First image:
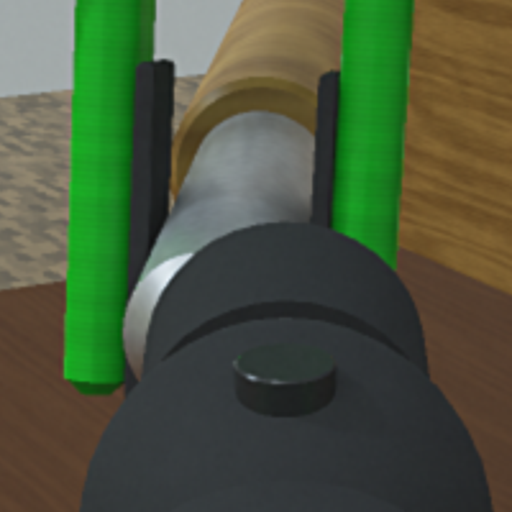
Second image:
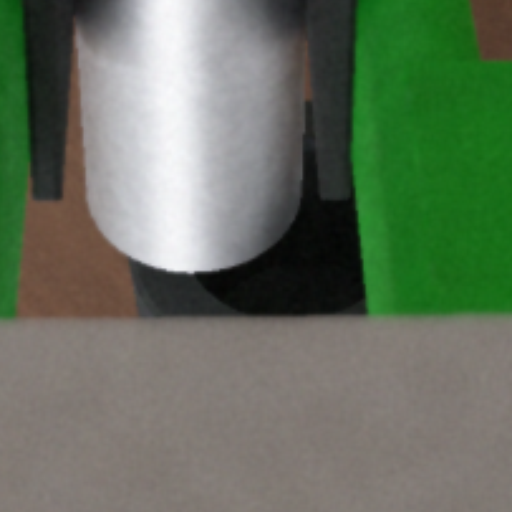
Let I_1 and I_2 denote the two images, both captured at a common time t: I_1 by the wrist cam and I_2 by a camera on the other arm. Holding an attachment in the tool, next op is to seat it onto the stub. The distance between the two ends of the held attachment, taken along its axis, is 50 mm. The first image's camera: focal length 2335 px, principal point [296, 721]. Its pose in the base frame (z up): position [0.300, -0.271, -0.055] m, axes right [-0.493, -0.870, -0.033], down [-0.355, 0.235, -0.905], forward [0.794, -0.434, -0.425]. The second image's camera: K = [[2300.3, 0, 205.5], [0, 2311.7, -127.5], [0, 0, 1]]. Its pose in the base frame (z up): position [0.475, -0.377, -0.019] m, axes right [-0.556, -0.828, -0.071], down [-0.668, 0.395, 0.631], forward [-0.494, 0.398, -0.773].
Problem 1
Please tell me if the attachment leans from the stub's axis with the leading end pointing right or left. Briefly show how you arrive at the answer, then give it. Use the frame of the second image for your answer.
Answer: Leading end at [292, 226]
10 mm back along its center line: [304, 348]
If it were straight, that would be at [289, 361]
The difference has a component of 15.5 px right
At about 20.42 px/mm, that's 15.5 / 20.42 = 0.8 mm
Its back end leans asin(0.8 / 10) = 5° that way, so its leading end points left
=> Left
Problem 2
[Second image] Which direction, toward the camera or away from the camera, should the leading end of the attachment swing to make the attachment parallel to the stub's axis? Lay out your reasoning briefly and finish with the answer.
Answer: Leading end at [292, 226]
10 mm back along its center line: [304, 348]
If it were straight, that would be at [289, 361]
The difference has a component of 12.5 px away from the camera
At about 16.64 px/mm, that's 12.5 / 16.64 = 0.8 mm
Its back end leans asin(0.8 / 10) = 5° that way, so its leading end points toward the camera
=> Away
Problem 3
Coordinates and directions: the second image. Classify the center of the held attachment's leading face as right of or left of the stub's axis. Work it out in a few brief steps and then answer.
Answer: Leading end at [292, 226], stub at [194, 212]
Gap along the axis ≈ 0.9 mm
Pushed straight on, it lands at [293, 213]
Its miss has a component of 98.4 px right
Scale that way ≈ 21.84 px/mm
Offset = 98.4 / 21.84 = 4.5 mm
=> Right
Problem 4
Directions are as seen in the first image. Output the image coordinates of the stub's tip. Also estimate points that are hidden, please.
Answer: [205, 346]
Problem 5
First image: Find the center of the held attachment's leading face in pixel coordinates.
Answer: [285, 354]
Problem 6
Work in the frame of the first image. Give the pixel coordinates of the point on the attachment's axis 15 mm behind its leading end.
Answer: [285, 470]
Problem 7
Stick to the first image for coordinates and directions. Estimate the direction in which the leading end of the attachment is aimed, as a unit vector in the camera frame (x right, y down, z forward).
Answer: [-0.01, -0.52, 0.85]
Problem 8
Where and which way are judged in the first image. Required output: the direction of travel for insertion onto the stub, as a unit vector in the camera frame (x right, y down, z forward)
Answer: [0.07, -0.45, 0.89]
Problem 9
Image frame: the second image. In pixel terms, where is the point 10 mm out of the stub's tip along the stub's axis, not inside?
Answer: [197, 348]
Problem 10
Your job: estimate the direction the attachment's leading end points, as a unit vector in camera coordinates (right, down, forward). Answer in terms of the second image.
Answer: [-0.09, -0.70, -0.71]
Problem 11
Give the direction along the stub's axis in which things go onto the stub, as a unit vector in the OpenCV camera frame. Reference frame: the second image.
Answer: [-0.01, -0.76, -0.65]
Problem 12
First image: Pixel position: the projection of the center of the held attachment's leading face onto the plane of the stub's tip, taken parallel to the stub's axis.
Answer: [286, 349]
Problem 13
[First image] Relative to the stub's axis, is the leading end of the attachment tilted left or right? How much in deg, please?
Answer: Left, 5 deg
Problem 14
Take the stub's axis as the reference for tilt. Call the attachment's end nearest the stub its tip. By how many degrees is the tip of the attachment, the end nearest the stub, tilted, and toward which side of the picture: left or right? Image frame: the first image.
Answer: 5° to the left
